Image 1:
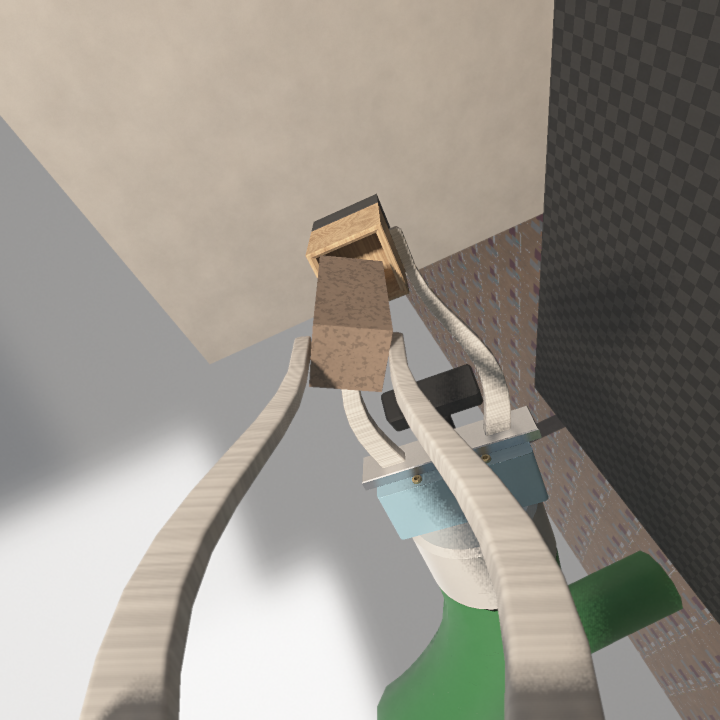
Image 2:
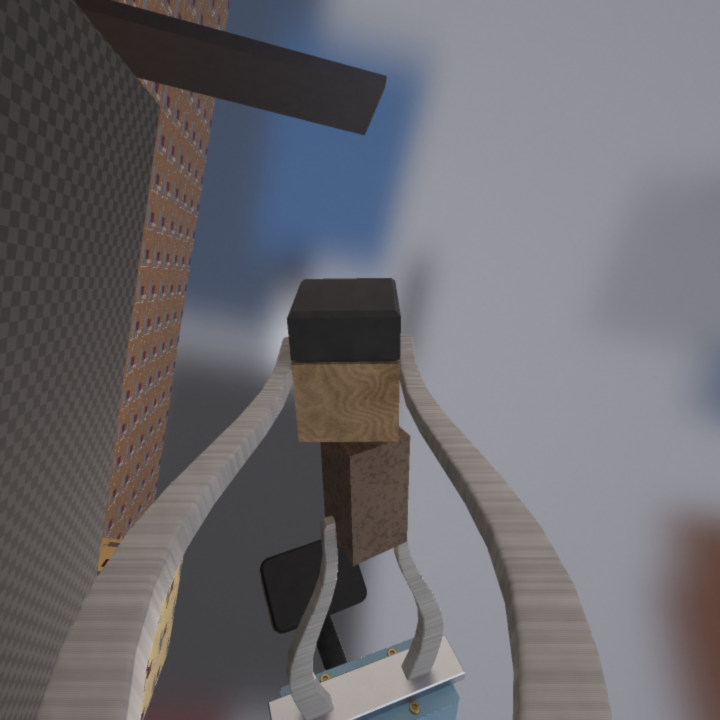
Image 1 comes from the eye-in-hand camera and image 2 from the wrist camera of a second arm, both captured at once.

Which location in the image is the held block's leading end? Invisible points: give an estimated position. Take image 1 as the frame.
(348, 286)
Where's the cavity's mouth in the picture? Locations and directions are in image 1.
(358, 275)
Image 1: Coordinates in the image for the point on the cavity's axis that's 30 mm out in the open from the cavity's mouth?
(359, 315)
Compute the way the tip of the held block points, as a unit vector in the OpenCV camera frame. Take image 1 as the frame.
[-0.03, -0.59, 0.81]
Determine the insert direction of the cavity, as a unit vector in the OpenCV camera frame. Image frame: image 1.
[0.00, -0.55, 0.83]
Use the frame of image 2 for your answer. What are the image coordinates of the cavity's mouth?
(350, 414)
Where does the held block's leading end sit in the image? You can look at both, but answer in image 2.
(363, 428)
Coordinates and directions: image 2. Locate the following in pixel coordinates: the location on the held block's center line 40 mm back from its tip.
(365, 524)
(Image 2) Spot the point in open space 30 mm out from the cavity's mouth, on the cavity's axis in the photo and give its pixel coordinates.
(352, 487)
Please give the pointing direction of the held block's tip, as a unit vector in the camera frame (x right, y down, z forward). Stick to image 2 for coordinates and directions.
[-0.02, -0.91, -0.42]
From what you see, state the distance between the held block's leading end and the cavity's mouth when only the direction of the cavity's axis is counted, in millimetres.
5.4 mm
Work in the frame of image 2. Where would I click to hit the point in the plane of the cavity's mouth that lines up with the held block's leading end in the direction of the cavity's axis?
(363, 414)
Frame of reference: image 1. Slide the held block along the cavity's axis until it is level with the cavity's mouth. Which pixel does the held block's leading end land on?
(348, 279)
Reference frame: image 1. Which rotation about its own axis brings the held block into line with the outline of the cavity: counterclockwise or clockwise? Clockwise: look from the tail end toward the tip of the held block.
counterclockwise
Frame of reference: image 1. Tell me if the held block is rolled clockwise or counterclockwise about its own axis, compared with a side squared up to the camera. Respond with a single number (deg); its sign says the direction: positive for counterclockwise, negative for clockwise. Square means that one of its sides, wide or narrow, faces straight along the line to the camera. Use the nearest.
-6
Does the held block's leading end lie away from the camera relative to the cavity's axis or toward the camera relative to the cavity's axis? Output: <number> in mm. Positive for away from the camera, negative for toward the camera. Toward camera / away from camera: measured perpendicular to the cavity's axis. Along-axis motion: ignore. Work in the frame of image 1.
1.8
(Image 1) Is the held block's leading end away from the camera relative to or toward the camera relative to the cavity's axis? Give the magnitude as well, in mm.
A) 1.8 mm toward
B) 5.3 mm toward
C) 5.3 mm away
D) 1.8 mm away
D
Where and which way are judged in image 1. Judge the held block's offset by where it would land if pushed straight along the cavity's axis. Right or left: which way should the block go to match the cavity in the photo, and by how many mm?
Right, 3.6 mm
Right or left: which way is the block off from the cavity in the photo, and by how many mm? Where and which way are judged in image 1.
Left, 3.6 mm
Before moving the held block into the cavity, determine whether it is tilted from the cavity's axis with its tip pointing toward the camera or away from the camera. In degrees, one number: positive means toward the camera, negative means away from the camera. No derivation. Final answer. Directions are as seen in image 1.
2
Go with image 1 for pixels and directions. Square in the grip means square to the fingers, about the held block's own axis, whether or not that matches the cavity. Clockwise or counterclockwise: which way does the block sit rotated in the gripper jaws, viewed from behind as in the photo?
Clockwise
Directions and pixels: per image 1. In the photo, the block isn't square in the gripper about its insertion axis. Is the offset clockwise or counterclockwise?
Clockwise
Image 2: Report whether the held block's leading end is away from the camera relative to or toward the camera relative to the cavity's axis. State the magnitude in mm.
toward, 0.3 mm
